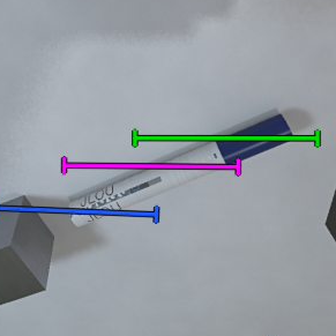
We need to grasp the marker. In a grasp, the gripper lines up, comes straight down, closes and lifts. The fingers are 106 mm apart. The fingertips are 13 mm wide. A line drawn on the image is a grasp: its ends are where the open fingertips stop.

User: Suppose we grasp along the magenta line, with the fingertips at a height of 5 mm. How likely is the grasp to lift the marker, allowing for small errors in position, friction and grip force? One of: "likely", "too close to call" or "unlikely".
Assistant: likely
